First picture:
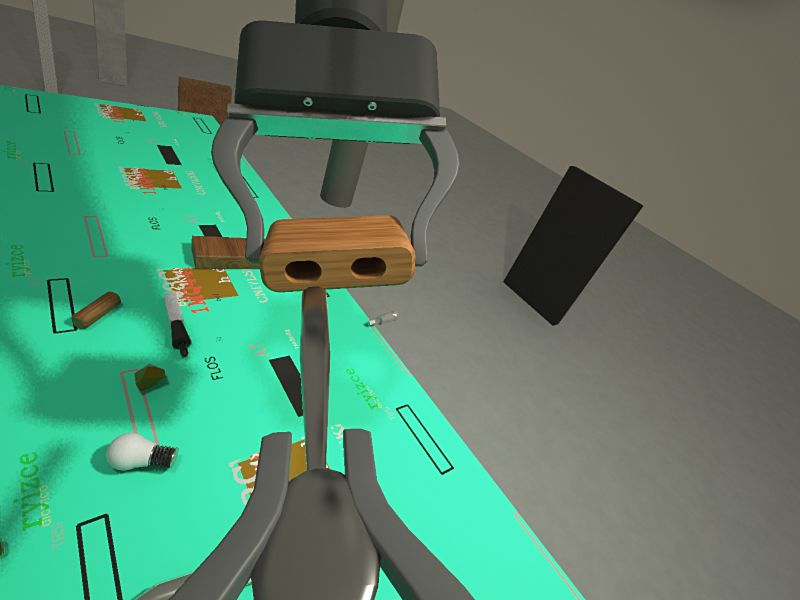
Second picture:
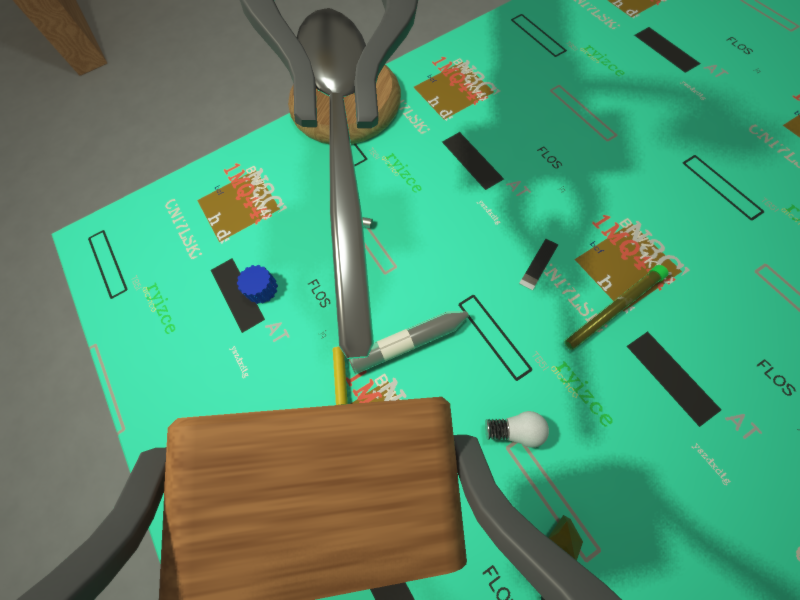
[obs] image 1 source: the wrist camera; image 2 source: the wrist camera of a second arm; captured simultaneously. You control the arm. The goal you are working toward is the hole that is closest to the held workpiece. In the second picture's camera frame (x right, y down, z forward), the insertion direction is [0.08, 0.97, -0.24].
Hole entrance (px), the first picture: (303, 271)
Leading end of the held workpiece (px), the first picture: (314, 289)
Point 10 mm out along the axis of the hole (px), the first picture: (302, 281)
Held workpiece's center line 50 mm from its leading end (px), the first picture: (315, 356)
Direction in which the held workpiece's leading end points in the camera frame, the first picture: [-0.18, -0.51, 0.84]
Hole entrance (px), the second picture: (378, 401)
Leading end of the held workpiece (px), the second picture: (357, 357)
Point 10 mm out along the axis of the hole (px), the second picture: (376, 368)
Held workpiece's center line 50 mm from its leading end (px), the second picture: (345, 212)
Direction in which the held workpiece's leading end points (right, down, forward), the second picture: [0.11, 0.96, -0.26]
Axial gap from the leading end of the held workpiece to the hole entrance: 13.9 mm
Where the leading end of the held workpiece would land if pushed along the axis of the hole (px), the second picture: (360, 403)
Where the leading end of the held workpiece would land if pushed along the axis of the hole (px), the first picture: (314, 276)
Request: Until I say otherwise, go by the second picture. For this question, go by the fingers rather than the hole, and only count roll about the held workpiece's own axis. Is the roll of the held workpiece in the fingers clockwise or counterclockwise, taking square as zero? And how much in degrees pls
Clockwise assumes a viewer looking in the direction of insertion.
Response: Counterclockwise, 5°
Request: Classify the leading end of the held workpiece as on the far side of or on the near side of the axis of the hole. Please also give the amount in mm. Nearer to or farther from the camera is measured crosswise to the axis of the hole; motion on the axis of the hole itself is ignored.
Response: Far side, 1.9 mm
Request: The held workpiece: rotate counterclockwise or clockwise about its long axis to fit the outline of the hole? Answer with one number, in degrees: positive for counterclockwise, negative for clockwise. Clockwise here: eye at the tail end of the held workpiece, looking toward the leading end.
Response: 0
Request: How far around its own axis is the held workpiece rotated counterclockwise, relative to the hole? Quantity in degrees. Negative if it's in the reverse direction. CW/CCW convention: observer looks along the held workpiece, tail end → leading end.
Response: 0
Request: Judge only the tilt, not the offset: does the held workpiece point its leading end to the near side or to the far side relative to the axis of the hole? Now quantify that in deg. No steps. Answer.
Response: Near side, 1°
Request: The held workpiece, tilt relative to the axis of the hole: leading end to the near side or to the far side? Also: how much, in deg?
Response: Near side, 1°
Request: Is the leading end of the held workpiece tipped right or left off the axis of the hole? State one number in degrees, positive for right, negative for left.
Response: +1
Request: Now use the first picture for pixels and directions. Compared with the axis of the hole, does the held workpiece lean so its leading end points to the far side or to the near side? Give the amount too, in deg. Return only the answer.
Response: Near side, 1°
